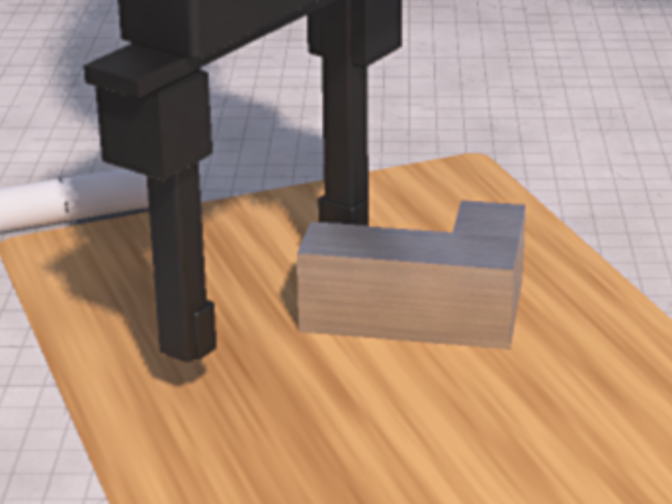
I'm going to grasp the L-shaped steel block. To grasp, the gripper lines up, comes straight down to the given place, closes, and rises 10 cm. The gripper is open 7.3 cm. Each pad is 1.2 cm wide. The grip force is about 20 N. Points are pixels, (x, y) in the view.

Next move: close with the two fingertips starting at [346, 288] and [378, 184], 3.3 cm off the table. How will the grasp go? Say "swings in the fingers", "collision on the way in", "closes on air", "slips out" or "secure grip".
closes on air
